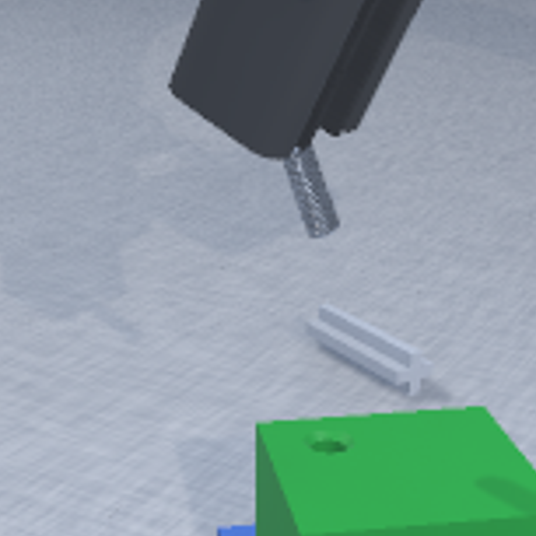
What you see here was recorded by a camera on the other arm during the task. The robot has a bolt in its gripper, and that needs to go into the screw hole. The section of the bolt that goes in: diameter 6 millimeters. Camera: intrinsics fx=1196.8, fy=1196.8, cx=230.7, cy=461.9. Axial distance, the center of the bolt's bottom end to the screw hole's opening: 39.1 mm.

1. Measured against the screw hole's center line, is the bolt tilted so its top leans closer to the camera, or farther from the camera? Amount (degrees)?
6° closer

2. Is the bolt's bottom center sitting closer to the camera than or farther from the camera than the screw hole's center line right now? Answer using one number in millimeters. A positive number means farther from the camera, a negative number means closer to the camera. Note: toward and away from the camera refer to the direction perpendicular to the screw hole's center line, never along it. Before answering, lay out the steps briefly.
Bottom at (324, 230), screw hole at (328, 441)
Gap along the axis ≈ 39.1 mm
Pushed straight in, it lands at (318, 436)
Its miss has a component of 4.3 px farther from the camera
Scale that way ≈ 2.39 px/mm
Offset = 4.3 / 2.39 = 1.8 mm
Answer: 1.8

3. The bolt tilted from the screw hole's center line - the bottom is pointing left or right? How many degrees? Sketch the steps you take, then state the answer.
Bottom at (324, 230)
10 mm back along its center line: (305, 177)
If it were straight, that would be at (326, 172)
The difference has a component of 20.2 px left
At about 6.01 px/mm, that's 20.2 / 6.01 = 3.4 mm
Its top leans asin(3.4 / 10) = 20° that way, so its bottom points right
Answer: 20° right
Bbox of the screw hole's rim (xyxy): [311, 433, 346, 449]
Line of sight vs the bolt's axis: 69°
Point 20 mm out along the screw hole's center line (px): (332, 339)
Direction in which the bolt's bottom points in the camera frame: [0.35, 0.80, 0.49]
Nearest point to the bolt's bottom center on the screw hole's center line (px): (335, 234)
